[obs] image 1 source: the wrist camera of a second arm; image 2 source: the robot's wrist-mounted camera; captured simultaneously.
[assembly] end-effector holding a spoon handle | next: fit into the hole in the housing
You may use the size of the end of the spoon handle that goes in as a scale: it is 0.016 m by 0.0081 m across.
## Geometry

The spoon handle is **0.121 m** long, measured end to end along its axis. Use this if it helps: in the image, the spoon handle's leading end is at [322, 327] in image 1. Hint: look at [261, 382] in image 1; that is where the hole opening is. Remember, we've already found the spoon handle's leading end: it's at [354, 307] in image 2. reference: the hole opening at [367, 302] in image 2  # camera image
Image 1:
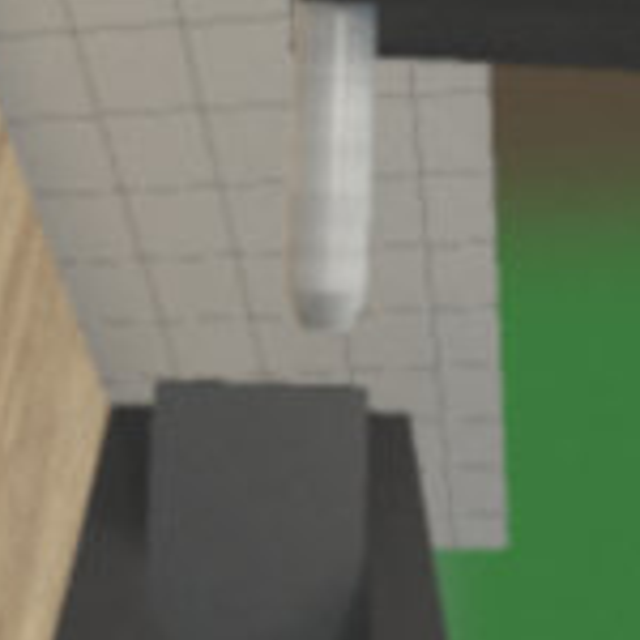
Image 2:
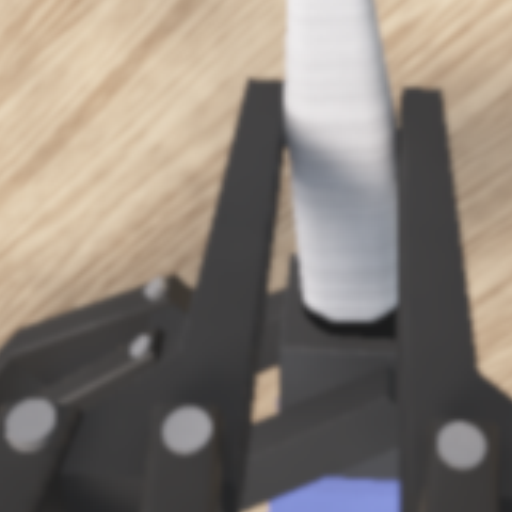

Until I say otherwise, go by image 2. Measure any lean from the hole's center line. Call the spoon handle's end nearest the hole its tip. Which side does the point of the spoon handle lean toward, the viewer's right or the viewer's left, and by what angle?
The viewer's right, 5.7°
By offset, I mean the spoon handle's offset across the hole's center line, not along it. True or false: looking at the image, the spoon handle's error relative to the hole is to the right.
False
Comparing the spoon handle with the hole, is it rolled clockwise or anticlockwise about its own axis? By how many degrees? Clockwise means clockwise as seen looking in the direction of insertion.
0.0 degrees
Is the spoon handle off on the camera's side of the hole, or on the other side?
the camera's side
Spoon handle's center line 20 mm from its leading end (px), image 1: [329, 136]
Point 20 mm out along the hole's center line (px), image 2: [374, 219]
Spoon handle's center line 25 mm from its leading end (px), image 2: [346, 197]
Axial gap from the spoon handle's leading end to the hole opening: 6.0 mm
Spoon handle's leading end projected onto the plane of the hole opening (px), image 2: [352, 331]
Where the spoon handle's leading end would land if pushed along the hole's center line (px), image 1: [320, 384]
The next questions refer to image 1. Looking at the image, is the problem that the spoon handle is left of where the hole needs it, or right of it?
It's right of it.
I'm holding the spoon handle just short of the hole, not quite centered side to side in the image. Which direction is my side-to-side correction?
Leftward.
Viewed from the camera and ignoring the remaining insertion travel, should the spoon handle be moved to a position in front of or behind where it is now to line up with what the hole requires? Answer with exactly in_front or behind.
behind
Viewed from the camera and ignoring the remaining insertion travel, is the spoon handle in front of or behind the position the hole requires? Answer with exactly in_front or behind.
in_front
